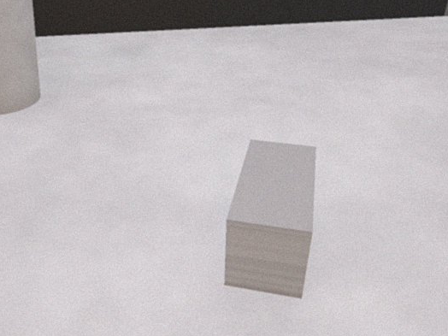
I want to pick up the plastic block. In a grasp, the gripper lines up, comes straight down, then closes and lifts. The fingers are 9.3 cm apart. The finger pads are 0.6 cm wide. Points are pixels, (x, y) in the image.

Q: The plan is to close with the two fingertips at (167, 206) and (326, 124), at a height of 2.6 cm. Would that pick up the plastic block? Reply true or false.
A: false
